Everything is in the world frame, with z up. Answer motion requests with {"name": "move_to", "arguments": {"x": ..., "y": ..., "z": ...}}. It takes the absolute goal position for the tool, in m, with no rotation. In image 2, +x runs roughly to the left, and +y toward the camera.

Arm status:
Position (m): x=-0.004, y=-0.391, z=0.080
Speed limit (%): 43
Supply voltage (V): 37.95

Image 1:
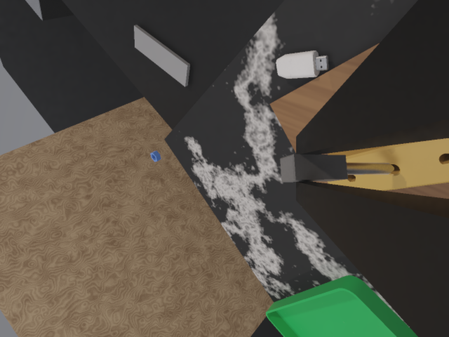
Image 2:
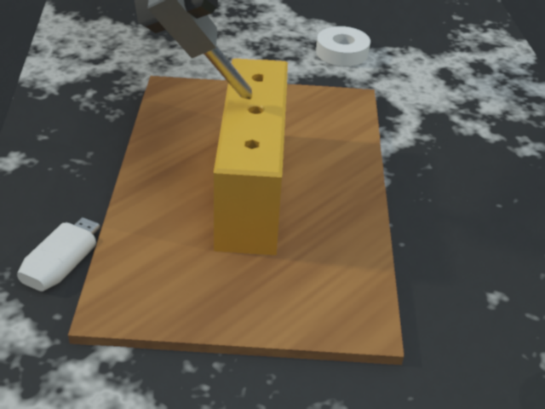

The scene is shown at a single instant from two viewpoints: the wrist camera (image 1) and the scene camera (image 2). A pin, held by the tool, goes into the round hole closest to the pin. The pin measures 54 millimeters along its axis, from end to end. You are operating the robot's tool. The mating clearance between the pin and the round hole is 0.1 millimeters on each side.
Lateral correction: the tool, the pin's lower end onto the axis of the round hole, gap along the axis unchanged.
{"name": "move_to", "arguments": {"x": -0.006, "y": -0.389, "z": 0.080}}
